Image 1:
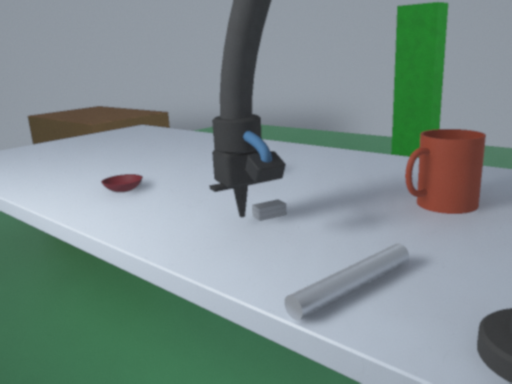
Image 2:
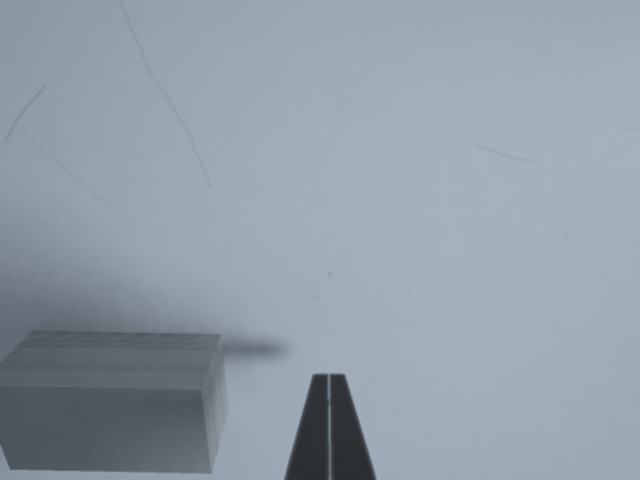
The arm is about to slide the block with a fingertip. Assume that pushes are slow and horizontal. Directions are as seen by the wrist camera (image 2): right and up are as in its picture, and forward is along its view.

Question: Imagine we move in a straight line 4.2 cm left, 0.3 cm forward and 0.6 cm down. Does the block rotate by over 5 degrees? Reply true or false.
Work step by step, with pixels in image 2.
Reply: The push goes from [328, 380] to [147, 402].
In image 2, it goes mostly left.
The center of mass is at [119, 399]. Projected to the push's height, it's at [116, 403].
The push's line passes through the center of mass.
Pushing left, through the center of mass, slides it with almost no turn.
Answer: false
